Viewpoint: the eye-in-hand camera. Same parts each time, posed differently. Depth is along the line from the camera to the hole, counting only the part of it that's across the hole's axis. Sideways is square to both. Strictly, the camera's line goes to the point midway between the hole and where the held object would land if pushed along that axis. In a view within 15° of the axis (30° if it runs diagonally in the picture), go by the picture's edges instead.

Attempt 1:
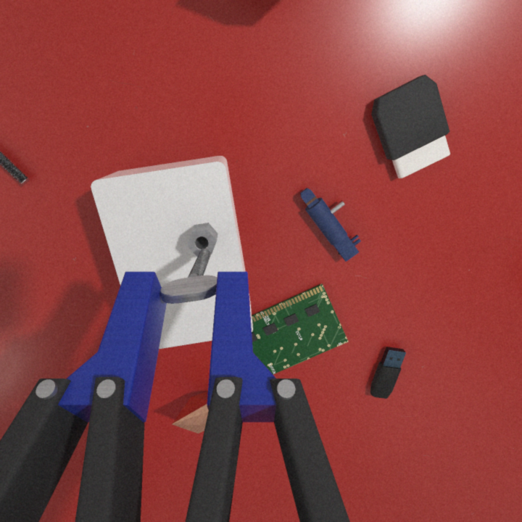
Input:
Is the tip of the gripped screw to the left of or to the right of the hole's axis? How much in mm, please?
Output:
2 mm right
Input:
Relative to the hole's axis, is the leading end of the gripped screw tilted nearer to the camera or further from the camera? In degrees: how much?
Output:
1 degree nearer
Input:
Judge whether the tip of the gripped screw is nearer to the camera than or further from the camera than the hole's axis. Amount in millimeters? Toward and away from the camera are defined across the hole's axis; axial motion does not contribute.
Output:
2 mm further
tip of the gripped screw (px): (205, 253)
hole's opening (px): (201, 243)
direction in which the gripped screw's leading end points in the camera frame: [0.00, -0.35, 0.94]

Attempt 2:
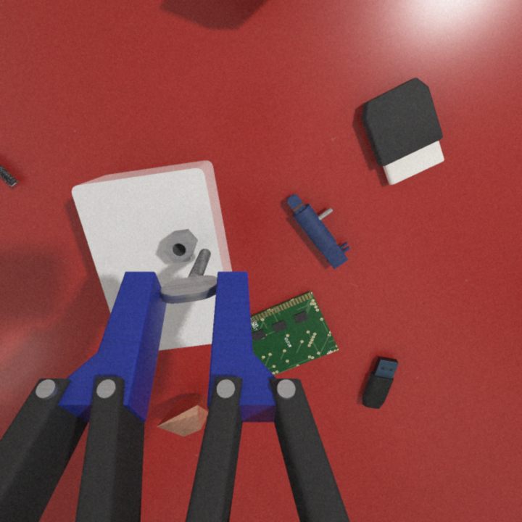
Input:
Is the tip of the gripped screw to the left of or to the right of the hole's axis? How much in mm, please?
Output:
11 mm right
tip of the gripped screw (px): (205, 253)
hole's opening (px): (179, 250)
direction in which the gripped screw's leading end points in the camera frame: [0.00, -0.35, 0.94]

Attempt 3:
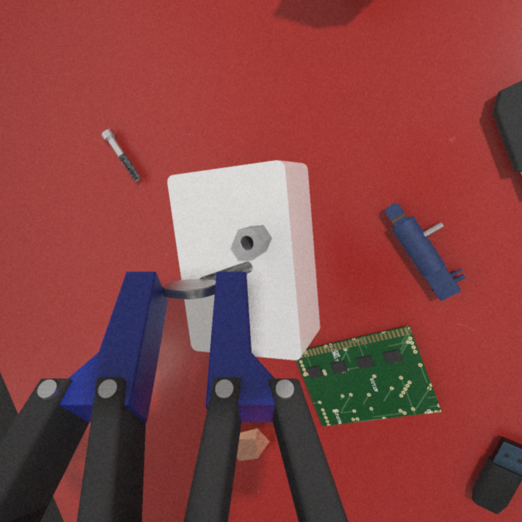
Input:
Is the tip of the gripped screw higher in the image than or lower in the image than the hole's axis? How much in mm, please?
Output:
9 mm lower
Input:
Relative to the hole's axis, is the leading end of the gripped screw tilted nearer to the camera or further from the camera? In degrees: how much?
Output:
7 degrees nearer
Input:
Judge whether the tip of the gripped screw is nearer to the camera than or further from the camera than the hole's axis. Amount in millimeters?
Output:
4 mm further
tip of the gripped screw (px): (248, 267)
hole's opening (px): (246, 243)
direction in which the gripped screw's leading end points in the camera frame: [0.52, -0.19, 0.83]

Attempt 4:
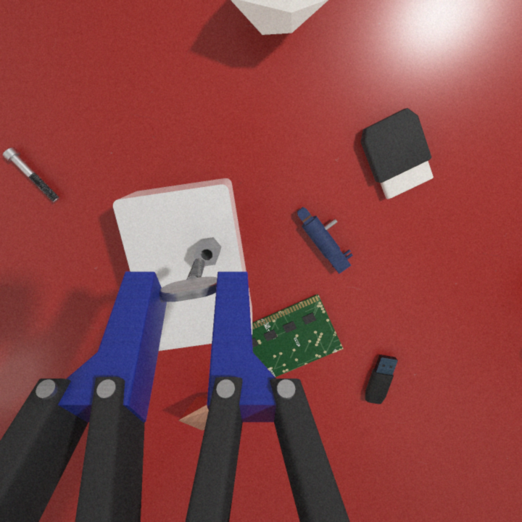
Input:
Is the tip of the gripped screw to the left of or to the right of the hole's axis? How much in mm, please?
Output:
2 mm left
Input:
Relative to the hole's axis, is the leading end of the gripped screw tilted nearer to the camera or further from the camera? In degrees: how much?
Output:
5 degrees further
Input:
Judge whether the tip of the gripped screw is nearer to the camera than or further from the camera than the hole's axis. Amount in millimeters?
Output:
4 mm nearer
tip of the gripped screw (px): (199, 263)
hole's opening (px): (206, 254)
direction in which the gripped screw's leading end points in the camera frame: [-0.08, -0.23, 0.97]
